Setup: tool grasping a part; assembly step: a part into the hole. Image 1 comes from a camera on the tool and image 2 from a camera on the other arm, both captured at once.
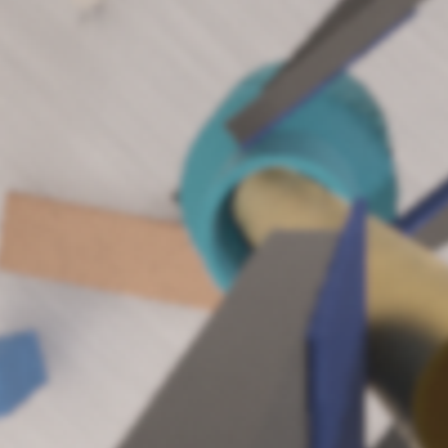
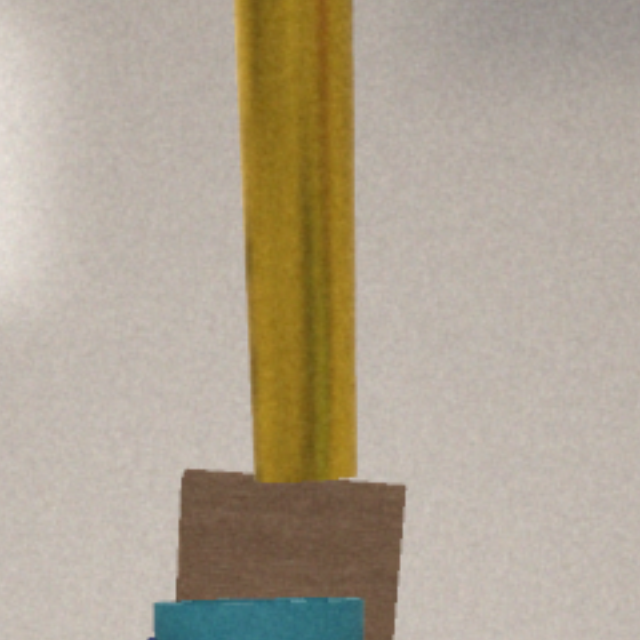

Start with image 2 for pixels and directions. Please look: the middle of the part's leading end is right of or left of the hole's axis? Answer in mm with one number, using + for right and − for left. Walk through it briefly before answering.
Tip at (305, 477), hole at (258, 600)
Gap along the axis ≈ 12.7 mm
Pushed straight in, it lands at (306, 600)
Its miss has a component of 48.2 px right
Scale that way ≈ 9.09 px/mm
Offset = 48.2 / 9.09 = 5.3 mm
=> 5.3

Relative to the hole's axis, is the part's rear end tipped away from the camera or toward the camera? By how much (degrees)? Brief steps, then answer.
If it were straight, the part would be seen about 95° from end-on
It's seen about 86° from end-on
Its rear end leans 95 - 86 = 9° toward the camera, so its tip points away from the camera
=> toward, 9°

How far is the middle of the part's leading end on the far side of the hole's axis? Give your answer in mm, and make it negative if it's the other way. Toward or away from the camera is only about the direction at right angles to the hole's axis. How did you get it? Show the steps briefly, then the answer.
Tip at (305, 477), hole at (258, 600)
Gap along the axis ≈ 12.7 mm
Pushed straight in, it lands at (306, 600)
Its miss has a component of 0.9 px toward the camera
Scale that way ≈ 0.22 px/mm
Offset = 0.9 / 0.22 = 4.1 mm
=> -4.1

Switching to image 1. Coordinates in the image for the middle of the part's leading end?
(275, 205)

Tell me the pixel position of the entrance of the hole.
(279, 237)

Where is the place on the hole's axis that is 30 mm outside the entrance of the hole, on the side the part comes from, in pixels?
(269, 281)

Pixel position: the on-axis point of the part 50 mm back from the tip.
(321, 246)

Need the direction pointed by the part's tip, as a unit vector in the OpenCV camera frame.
[-0.20, -0.18, 0.96]

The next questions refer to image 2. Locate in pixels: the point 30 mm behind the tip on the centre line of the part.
(296, 146)

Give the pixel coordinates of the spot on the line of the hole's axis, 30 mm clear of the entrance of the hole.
(253, 313)

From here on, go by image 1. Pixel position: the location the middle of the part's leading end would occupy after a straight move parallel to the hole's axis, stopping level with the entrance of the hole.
(279, 191)
